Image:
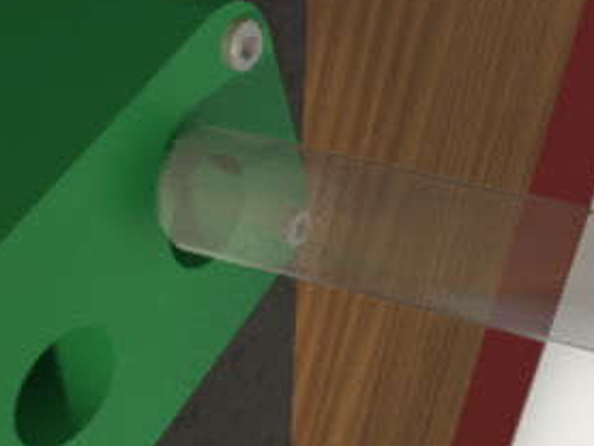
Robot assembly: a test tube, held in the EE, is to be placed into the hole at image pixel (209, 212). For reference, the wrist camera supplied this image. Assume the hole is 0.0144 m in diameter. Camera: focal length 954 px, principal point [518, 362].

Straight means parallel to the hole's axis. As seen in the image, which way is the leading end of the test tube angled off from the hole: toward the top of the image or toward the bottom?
bottom

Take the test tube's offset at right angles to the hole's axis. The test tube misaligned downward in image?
No

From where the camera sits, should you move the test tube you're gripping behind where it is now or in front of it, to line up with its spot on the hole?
Behind

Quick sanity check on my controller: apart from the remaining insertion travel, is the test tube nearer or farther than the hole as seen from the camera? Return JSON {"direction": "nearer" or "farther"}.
{"direction": "nearer"}
